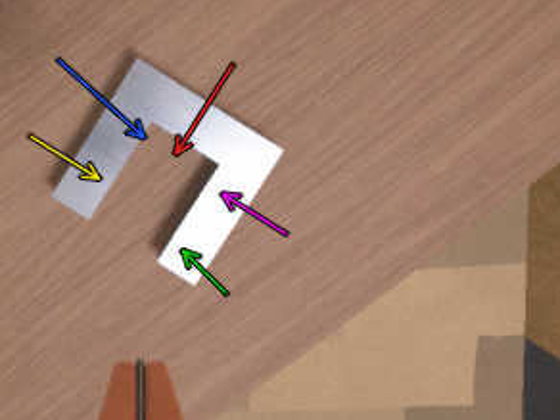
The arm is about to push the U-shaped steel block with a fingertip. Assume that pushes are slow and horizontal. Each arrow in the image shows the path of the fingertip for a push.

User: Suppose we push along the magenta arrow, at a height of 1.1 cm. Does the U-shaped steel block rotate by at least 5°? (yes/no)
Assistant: no
